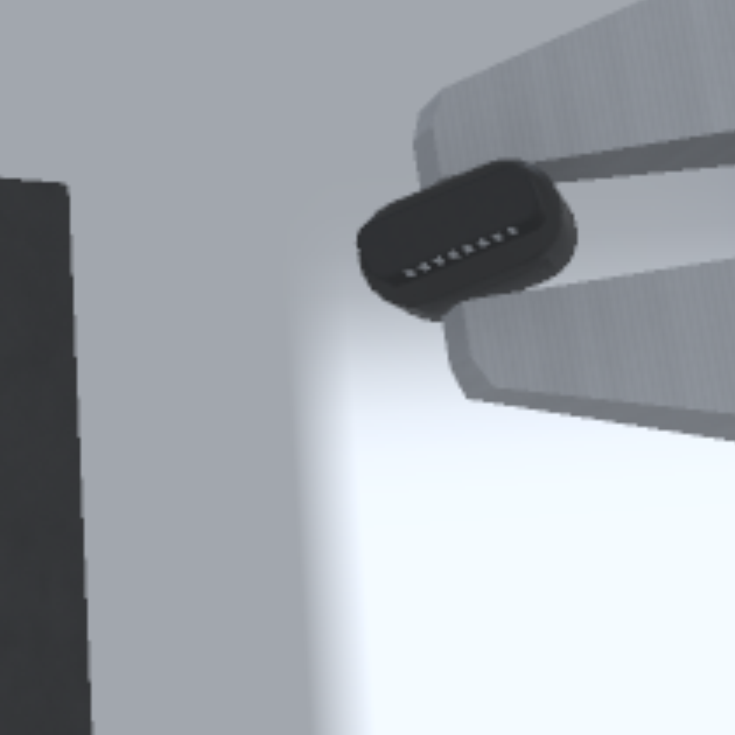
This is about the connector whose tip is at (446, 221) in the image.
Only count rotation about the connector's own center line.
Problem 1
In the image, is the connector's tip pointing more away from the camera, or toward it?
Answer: toward

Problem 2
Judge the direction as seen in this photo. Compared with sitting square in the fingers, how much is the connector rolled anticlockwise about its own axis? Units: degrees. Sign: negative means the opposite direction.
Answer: 13

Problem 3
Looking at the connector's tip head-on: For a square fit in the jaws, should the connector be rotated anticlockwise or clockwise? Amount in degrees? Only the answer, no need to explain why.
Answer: 13° clockwise

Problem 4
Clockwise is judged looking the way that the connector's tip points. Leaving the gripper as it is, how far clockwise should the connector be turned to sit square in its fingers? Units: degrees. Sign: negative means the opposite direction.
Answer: -13
